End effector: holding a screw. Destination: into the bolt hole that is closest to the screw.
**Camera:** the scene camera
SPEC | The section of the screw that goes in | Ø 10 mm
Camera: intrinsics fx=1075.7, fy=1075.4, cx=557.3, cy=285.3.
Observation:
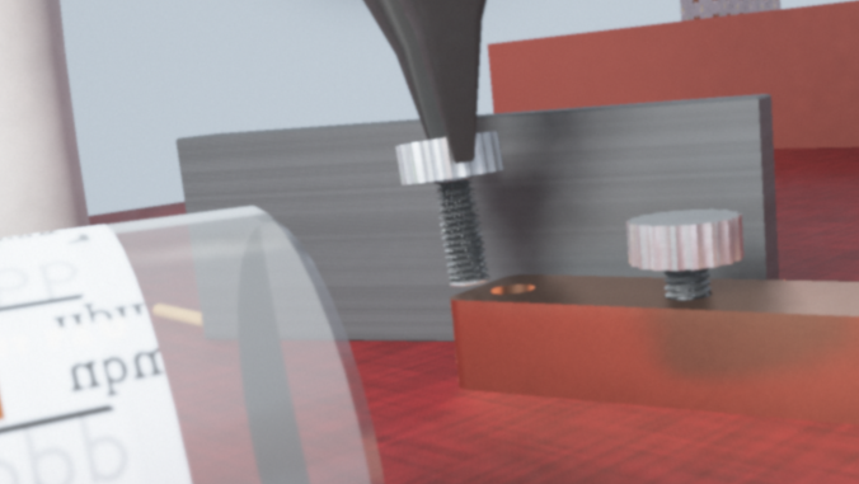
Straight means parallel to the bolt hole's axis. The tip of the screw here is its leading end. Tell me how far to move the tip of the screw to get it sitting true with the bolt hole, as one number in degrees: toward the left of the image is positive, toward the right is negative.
3°
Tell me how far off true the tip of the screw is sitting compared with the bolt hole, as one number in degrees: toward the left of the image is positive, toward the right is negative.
-3°
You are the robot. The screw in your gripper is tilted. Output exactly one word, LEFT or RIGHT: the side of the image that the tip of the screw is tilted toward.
RIGHT
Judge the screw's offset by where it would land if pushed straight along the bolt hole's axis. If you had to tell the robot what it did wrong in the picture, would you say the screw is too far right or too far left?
I'd say it's too far left.
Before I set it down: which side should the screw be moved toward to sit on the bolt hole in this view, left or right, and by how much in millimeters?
Right, 9.7 millimeters
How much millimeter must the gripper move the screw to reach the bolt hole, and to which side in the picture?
9.7 mm to the right
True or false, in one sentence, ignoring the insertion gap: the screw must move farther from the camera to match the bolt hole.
False, it must not move farther from the camera.
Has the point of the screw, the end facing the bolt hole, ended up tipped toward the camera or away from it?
Toward the camera
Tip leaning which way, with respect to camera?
Toward the camera.
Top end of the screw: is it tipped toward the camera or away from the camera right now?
away
